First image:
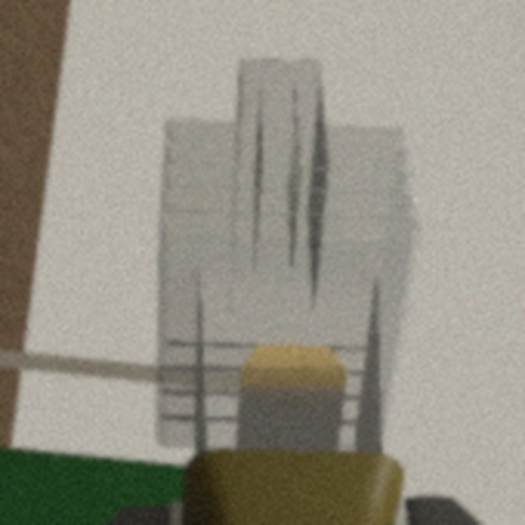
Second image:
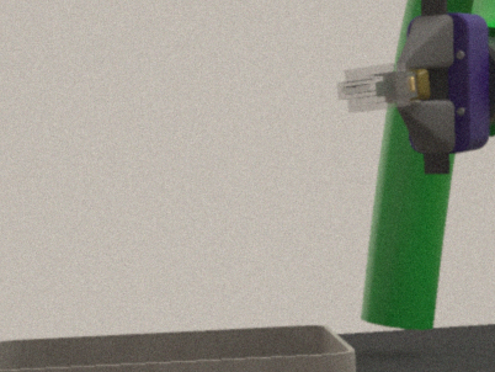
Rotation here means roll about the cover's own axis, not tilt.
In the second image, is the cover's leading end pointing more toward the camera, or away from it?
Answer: toward

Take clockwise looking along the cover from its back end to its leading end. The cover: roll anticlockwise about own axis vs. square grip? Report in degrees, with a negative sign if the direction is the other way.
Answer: -5

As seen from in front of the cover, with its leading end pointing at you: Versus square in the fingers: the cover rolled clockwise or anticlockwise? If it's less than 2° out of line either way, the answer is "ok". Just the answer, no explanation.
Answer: anticlockwise

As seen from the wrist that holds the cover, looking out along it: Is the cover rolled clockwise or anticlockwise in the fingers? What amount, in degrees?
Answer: clockwise, 5°

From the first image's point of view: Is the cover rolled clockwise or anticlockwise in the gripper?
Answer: clockwise
